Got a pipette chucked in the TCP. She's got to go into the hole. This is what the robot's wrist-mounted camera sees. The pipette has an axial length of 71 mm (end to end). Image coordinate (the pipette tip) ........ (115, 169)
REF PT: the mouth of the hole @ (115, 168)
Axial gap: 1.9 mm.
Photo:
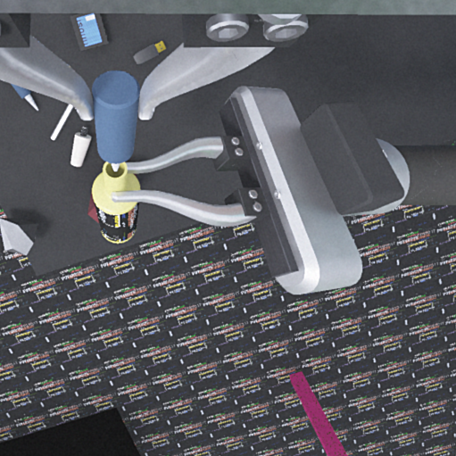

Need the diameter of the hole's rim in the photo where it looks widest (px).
19 px
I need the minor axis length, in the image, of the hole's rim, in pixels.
18 px
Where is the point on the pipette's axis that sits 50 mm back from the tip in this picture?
(115, 119)
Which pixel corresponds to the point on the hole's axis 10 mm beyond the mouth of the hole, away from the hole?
(114, 160)
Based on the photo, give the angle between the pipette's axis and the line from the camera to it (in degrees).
23°
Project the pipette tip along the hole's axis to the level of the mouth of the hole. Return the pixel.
(115, 171)
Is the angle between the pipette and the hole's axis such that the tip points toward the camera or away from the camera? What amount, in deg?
Away, 1°
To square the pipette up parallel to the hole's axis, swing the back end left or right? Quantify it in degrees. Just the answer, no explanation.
Left, 1°
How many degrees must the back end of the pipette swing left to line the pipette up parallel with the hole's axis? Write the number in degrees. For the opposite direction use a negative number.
1
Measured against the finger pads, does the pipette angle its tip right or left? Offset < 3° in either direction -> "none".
none
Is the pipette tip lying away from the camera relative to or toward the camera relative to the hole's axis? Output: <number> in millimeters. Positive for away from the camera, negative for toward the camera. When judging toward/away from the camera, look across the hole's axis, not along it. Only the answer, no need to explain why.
-1
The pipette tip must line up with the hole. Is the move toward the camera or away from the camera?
Away
